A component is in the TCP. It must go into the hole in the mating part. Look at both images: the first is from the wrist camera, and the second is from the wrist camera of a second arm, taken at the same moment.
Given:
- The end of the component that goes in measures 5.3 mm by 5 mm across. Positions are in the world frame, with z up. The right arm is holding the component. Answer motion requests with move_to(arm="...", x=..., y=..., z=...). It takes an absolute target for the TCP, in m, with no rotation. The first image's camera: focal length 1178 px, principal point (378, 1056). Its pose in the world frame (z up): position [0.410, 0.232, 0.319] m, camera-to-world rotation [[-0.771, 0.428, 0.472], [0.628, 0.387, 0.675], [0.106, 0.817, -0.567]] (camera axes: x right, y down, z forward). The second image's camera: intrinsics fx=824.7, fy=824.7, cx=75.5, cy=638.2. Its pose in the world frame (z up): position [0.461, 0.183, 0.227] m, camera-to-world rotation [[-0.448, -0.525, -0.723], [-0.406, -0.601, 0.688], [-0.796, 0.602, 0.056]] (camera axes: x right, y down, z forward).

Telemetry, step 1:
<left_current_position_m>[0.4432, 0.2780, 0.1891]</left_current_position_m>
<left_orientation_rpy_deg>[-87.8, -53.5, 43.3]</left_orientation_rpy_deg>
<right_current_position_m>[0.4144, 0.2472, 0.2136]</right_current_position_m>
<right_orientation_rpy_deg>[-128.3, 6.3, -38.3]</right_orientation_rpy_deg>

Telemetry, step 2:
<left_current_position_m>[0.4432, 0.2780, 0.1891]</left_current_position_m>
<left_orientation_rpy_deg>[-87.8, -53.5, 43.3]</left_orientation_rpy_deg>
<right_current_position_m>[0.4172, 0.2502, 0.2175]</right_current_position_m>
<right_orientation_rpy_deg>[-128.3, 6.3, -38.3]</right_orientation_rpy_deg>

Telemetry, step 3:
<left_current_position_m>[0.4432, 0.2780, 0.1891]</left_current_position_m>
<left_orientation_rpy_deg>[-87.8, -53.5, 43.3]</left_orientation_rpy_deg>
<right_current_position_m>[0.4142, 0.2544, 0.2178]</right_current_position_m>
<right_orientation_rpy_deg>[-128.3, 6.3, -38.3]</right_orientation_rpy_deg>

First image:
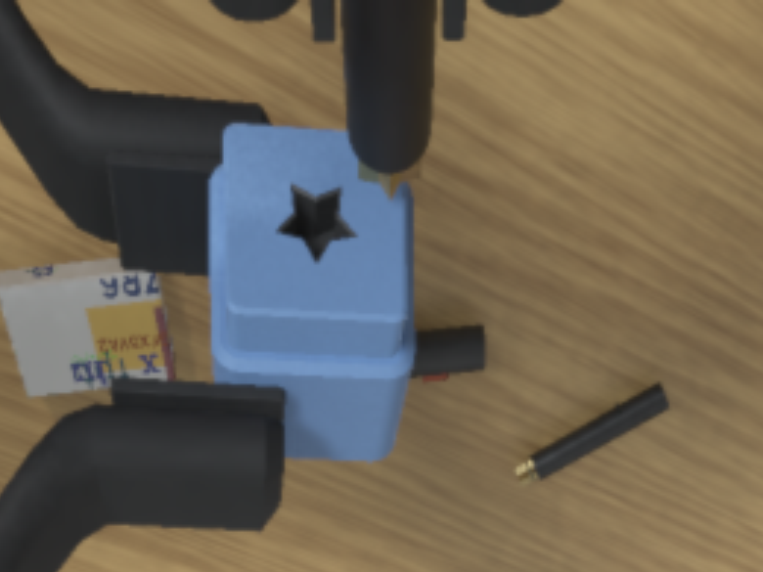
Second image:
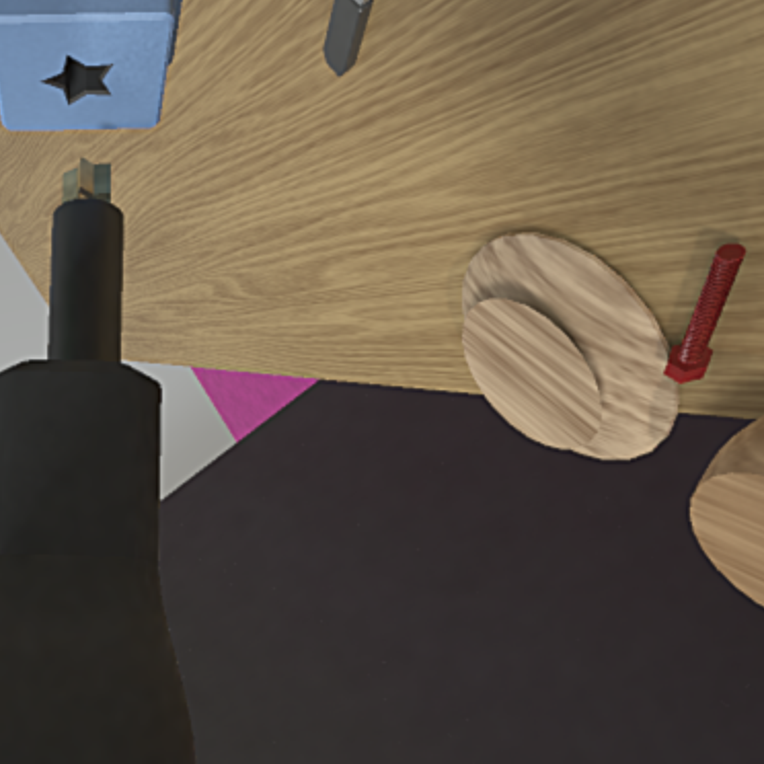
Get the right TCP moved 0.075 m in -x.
move_to(arm="right", x=0.3392, y=0.2544, z=0.2178)

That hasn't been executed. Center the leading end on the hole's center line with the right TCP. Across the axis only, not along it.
move_to(arm="right", x=0.4188, y=0.2507, z=0.2182)
